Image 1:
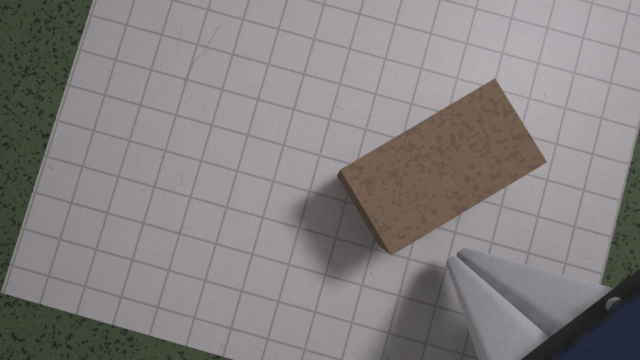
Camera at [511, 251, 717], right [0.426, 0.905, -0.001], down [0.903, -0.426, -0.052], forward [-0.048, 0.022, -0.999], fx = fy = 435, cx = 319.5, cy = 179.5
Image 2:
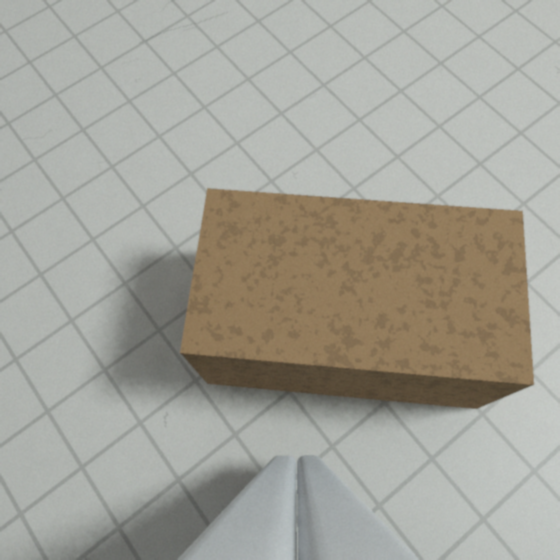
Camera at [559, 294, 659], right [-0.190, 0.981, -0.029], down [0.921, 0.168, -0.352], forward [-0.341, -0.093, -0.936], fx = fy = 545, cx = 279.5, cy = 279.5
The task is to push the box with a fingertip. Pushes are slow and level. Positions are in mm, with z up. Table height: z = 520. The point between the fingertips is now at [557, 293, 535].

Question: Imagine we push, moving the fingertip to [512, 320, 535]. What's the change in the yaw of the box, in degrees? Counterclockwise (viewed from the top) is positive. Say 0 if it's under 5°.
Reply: 34

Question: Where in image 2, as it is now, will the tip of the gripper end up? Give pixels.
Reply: [439, 300]

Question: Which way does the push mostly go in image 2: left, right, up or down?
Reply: up

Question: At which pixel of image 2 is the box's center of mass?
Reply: [350, 305]

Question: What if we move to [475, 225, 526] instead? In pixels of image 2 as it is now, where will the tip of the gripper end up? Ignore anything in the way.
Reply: [116, 136]

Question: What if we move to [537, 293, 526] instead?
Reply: [311, 387]
